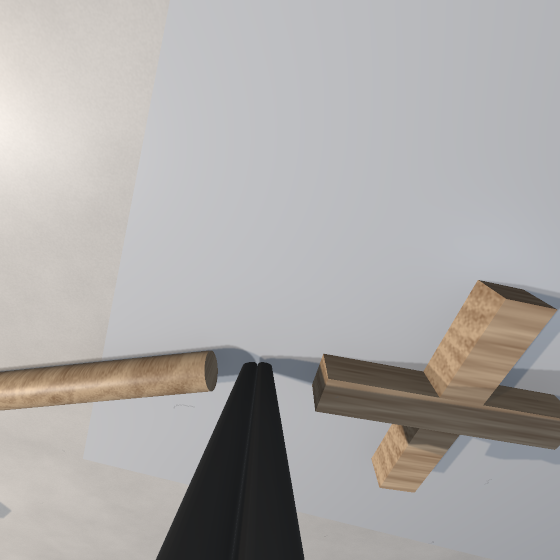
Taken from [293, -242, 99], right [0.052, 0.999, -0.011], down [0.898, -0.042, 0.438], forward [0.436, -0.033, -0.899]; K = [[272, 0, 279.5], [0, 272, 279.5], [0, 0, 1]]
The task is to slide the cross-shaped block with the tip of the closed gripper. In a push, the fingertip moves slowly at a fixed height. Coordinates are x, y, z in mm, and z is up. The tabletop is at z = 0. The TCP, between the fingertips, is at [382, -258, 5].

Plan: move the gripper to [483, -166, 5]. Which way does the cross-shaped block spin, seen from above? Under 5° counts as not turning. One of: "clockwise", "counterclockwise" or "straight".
counterclockwise
